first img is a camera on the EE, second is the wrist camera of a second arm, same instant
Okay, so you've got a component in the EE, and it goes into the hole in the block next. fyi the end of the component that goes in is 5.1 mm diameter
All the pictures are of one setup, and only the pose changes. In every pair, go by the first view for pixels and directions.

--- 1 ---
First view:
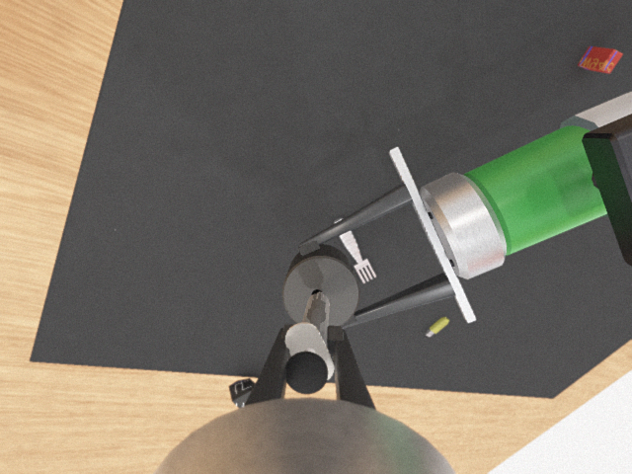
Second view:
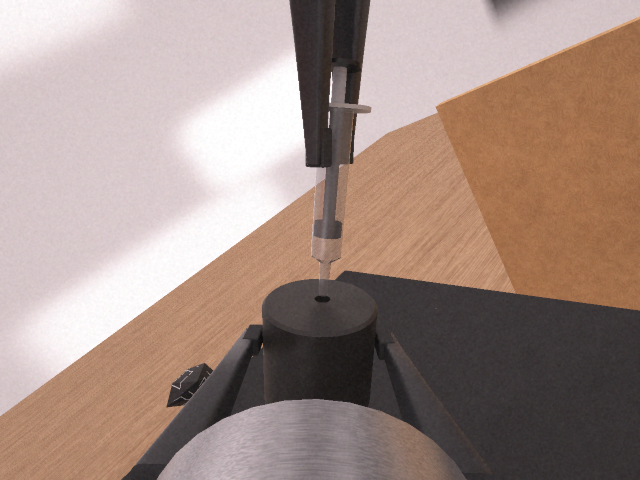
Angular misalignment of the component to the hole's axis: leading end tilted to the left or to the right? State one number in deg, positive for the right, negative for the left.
3
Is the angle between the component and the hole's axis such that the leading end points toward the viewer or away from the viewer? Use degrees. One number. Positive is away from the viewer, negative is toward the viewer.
1

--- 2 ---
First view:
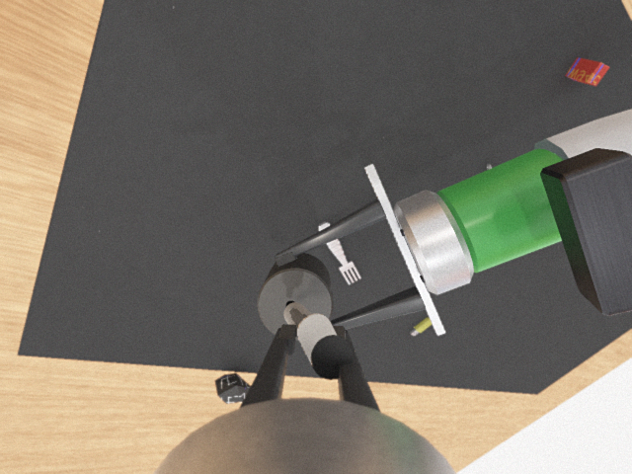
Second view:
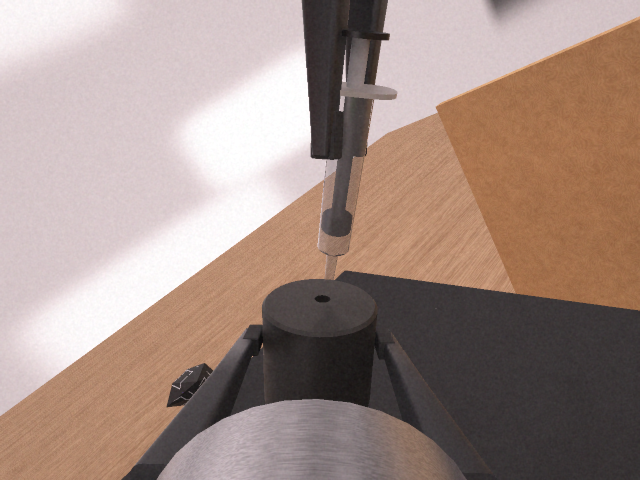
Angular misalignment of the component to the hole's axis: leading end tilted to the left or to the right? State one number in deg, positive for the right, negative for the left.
-12
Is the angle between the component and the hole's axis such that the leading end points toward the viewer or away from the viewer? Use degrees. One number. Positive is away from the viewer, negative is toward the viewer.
14

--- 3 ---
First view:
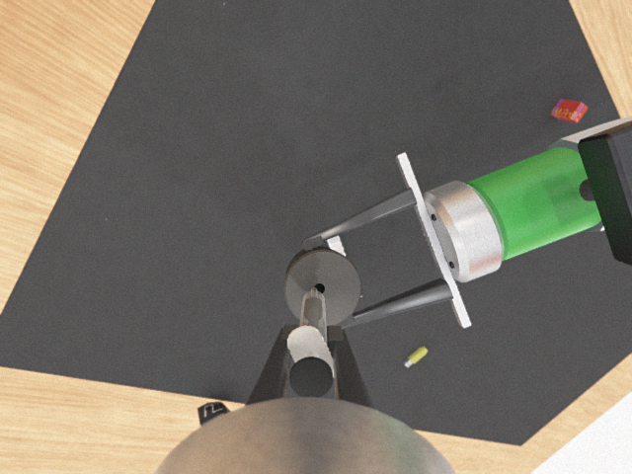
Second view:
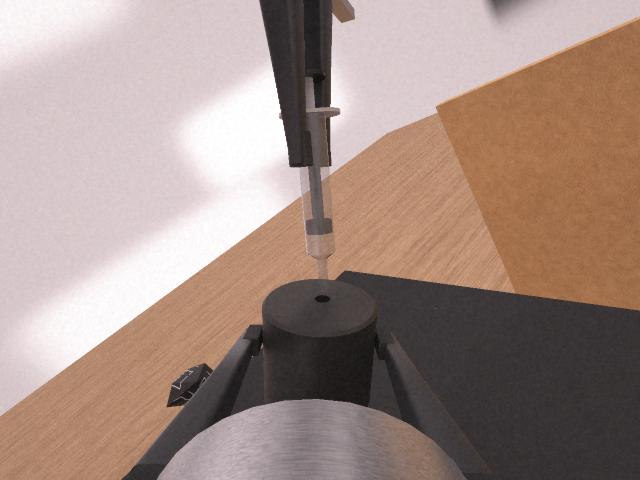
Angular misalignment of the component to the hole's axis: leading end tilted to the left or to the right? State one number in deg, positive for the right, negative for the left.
5
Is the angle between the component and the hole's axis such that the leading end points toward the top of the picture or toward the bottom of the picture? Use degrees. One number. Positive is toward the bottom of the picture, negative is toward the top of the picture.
-9

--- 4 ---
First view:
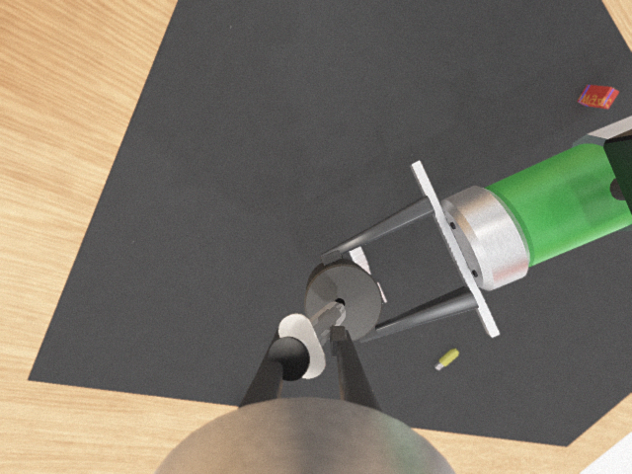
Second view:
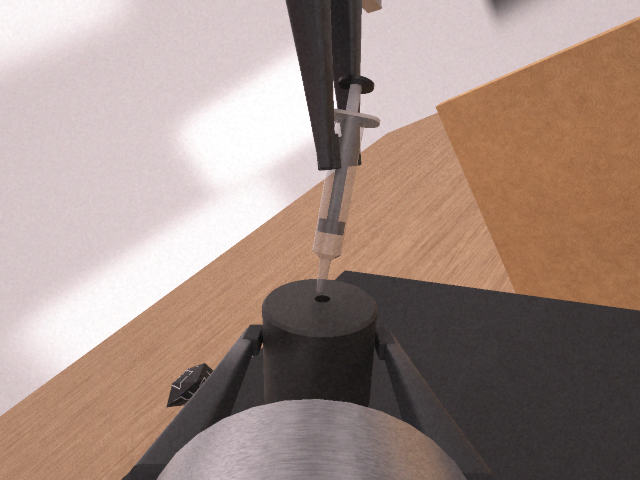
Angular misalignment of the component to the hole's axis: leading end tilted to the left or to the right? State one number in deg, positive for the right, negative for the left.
16
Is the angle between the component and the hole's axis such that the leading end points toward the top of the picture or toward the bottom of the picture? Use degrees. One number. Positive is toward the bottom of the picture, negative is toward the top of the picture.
2

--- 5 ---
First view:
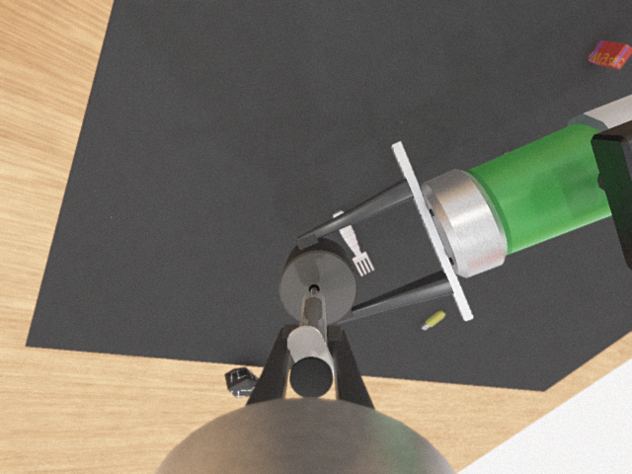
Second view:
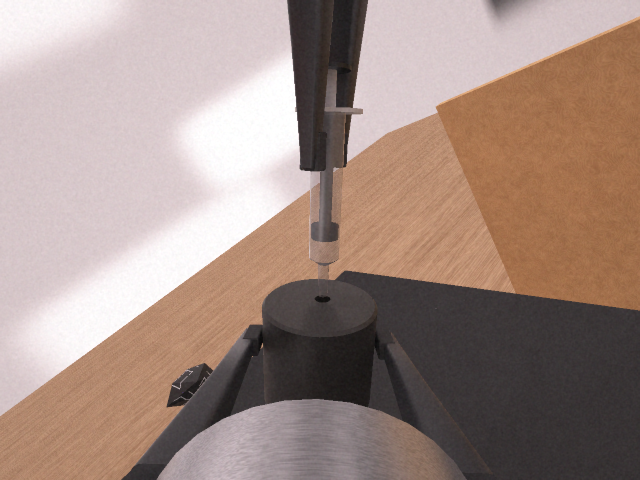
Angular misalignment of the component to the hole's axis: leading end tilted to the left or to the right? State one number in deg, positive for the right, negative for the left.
0
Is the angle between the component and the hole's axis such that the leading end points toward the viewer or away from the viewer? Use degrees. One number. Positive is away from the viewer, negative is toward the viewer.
0
